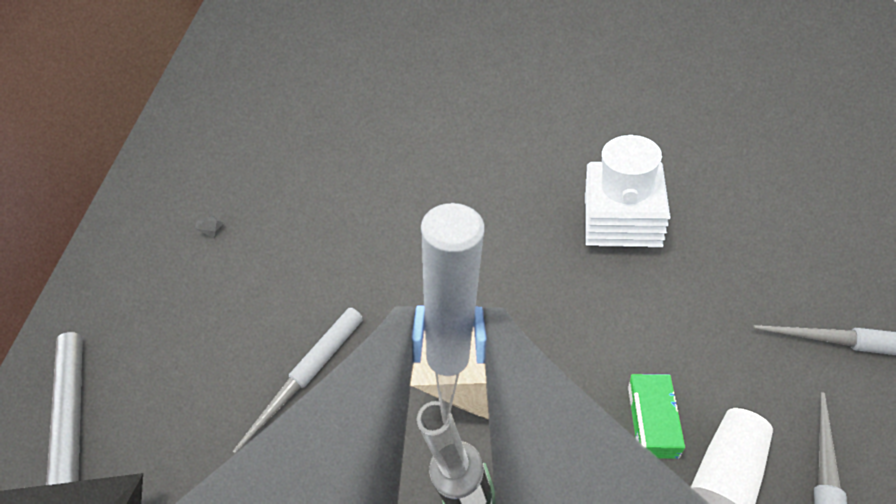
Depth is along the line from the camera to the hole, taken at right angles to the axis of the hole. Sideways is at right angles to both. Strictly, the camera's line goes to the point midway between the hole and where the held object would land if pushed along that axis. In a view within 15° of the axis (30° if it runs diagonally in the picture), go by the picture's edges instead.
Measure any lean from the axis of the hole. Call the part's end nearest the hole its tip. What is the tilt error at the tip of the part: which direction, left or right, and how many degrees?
Left, 8°
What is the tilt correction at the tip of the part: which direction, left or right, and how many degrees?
Right, 8°
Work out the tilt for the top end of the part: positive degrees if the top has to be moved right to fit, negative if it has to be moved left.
-8°
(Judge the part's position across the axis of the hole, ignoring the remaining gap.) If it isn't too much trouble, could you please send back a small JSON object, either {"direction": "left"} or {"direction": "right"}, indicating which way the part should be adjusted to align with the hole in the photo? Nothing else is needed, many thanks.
{"direction": "left"}
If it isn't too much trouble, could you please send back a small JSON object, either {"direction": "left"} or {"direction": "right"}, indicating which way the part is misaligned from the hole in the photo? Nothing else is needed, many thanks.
{"direction": "right"}
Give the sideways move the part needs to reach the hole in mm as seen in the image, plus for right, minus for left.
-3.0 mm
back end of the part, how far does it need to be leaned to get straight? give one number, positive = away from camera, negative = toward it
+5°
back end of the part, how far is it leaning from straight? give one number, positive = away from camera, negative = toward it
-5°
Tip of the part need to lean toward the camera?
Yes
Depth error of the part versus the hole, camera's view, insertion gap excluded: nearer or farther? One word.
nearer
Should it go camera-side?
No.
